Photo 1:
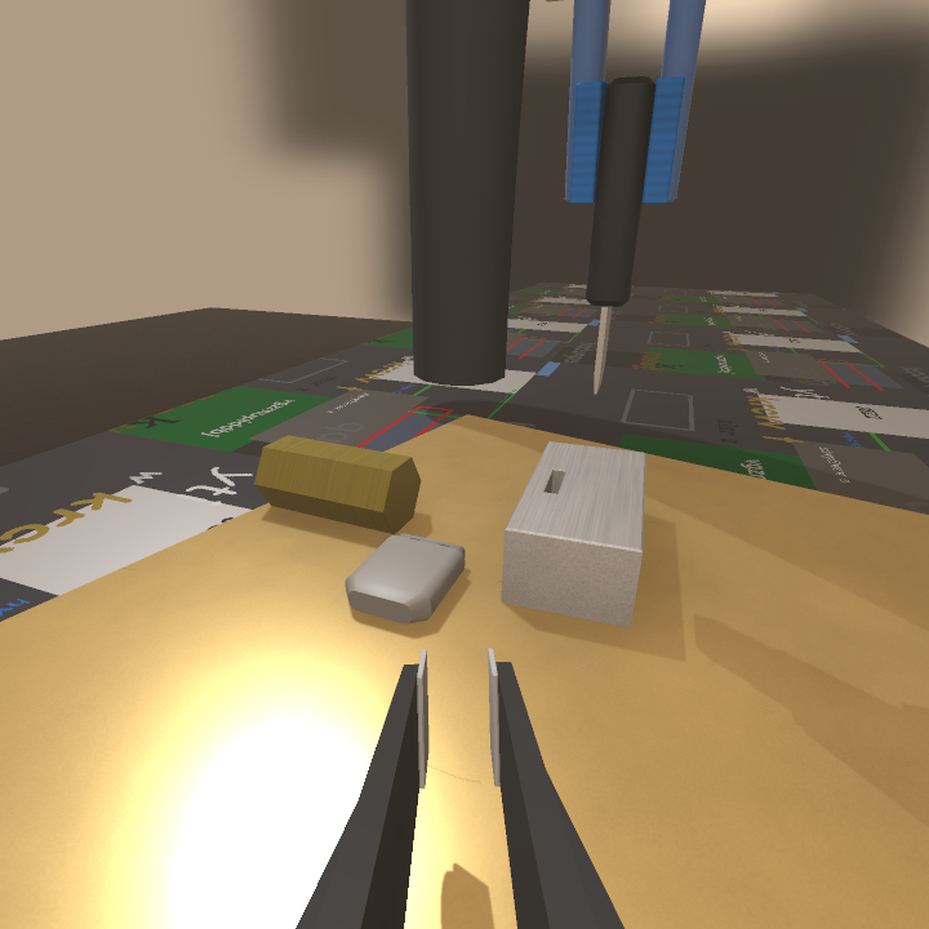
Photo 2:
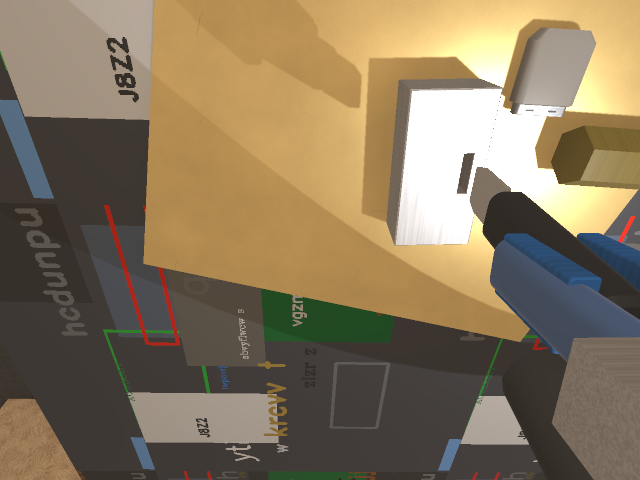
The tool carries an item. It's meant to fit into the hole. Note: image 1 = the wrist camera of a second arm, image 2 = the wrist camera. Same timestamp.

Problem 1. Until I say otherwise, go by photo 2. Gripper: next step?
Move the item 14.8 mm right and 13.5 mm down in the image. Then slide it straight in.
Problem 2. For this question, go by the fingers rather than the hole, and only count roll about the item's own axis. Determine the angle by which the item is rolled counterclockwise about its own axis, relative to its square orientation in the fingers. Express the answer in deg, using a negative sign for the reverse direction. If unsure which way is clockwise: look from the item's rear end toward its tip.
0
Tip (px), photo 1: (597, 388)
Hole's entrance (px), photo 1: (555, 480)
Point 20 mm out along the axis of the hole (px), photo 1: (559, 438)
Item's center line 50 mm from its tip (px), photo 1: (614, 246)
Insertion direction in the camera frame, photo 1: [-0.01, 0.92, 0.39]
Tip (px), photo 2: (473, 183)
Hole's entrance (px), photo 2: (465, 174)
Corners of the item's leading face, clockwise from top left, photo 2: (476, 166), (478, 166), (471, 200), (469, 200)
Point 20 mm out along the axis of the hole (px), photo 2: (477, 187)
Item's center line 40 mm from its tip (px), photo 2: (512, 224)
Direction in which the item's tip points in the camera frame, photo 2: [-0.01, -0.51, 0.86]
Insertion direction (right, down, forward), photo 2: [-0.01, -0.52, 0.85]
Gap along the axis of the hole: 46.7 mm
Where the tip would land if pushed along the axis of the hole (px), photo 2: (444, 152)
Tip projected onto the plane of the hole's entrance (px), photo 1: (585, 498)
